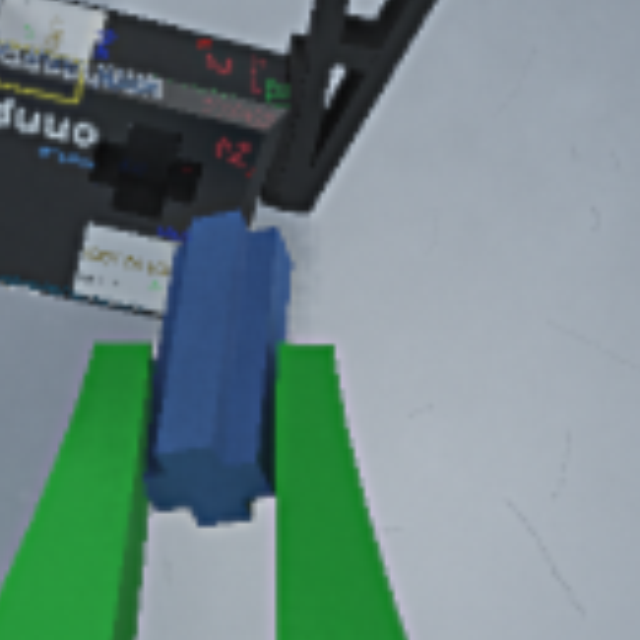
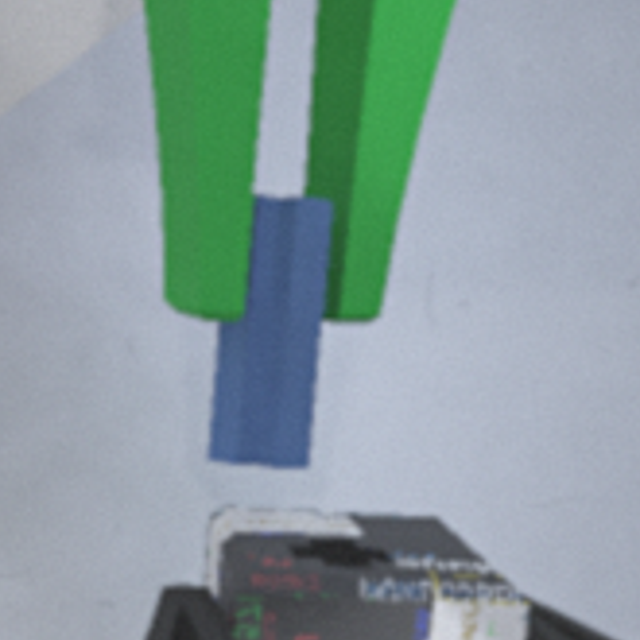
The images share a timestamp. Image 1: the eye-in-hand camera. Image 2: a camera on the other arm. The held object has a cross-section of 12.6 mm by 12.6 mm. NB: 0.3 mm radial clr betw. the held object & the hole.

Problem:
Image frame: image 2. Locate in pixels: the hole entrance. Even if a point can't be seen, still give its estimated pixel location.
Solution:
(339, 552)
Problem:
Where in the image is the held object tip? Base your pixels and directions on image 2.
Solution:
(258, 463)
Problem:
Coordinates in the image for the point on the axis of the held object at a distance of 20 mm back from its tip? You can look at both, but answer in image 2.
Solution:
(271, 308)
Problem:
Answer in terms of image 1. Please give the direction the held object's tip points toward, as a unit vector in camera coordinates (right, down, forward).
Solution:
[0.05, -0.70, 0.71]
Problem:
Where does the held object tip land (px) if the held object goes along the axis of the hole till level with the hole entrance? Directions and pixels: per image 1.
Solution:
(236, 197)
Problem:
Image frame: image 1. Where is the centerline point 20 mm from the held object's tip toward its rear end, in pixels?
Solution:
(217, 383)
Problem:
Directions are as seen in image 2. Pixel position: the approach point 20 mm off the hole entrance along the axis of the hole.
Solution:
(354, 403)
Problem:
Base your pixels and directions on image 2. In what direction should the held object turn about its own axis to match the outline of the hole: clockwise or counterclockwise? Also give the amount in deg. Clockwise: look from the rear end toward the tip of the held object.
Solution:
Clockwise, 33.1 degrees
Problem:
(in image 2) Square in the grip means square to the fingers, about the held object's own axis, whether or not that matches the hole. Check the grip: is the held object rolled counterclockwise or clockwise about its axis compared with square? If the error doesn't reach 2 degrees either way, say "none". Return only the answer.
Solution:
Counterclockwise
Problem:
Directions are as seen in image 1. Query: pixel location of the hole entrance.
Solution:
(145, 172)
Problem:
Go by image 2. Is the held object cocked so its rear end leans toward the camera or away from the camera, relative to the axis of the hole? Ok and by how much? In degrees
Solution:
Away, 7.3 degrees
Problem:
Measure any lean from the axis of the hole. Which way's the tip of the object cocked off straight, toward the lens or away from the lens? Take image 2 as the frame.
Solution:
Toward
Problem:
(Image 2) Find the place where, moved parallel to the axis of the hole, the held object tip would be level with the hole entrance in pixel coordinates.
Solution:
(251, 547)
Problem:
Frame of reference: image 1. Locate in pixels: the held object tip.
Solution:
(233, 253)
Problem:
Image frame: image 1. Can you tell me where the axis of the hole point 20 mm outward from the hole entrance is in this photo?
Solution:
(130, 273)
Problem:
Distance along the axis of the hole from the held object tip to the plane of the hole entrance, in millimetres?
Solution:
11.4 mm
